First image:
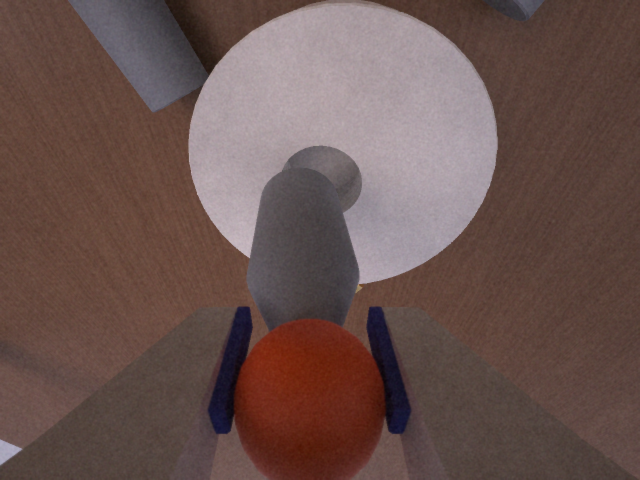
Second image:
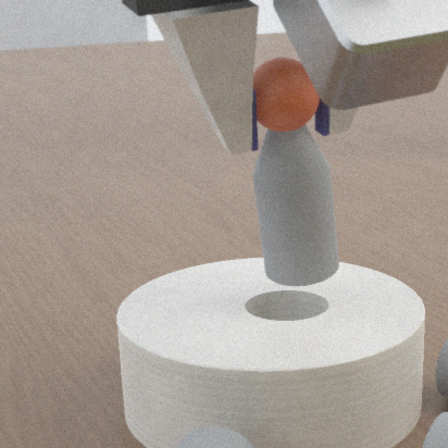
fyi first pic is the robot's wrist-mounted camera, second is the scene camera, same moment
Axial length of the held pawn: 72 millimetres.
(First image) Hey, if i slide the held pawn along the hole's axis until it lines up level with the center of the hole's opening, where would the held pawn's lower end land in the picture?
[303, 185]
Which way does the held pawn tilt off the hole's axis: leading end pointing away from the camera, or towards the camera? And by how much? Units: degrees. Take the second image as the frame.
Away, 8°
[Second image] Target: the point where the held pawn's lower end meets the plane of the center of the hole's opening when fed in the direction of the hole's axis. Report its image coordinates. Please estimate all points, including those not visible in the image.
[302, 301]
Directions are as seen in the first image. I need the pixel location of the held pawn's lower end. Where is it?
[299, 204]
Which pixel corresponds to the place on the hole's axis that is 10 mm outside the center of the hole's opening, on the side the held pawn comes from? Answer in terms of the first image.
[318, 200]
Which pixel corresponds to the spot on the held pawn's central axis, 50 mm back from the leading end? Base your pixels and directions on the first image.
[306, 333]
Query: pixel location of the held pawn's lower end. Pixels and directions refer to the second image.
[302, 269]
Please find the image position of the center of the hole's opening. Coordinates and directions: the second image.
[286, 305]
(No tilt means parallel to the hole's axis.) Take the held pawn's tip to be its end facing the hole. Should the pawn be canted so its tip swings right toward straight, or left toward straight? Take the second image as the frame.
Left
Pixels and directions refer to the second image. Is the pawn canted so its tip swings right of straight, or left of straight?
Right
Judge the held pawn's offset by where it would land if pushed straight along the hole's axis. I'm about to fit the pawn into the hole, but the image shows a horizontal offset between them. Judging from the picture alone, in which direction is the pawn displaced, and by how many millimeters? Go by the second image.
Right, 5.4 mm.
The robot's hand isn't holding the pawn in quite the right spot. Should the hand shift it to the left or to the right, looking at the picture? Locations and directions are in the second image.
It should shift it to the left.
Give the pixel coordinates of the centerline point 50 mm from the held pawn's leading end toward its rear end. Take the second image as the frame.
[286, 129]
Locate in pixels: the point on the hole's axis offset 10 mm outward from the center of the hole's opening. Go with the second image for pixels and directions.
[286, 277]
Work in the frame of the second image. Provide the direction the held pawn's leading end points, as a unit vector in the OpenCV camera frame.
[0.10, 0.86, 0.51]
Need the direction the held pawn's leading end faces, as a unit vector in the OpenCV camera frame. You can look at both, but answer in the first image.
[-0.05, -0.58, 0.81]
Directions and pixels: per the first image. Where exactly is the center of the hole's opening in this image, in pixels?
[320, 185]
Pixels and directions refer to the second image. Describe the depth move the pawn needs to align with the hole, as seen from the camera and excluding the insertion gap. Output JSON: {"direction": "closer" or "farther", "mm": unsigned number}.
{"direction": "closer", "mm": 3.0}
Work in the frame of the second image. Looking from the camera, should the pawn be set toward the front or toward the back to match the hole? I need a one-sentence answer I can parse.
It should be set toward the front.
